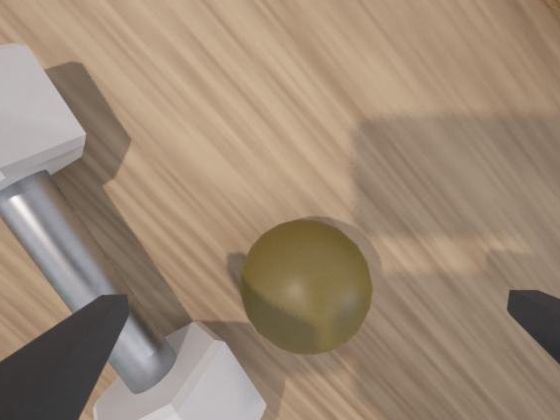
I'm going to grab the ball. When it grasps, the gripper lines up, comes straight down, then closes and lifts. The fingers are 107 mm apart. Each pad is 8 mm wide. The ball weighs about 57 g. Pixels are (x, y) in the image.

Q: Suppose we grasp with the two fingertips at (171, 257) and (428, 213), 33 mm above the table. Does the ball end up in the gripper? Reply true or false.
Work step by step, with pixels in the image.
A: Way in: clear.
The fingers overlap it by 14 mm from their tips.
They meet a corner or a slope.
That's too steep for friction to hold.
Answer: false
